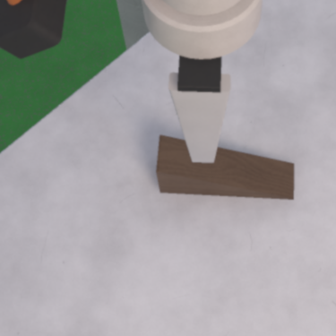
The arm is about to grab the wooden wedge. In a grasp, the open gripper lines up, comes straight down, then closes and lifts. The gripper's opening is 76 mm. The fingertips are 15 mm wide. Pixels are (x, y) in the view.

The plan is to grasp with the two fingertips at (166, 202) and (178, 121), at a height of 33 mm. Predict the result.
It's held firmly, and lifts cleanly.
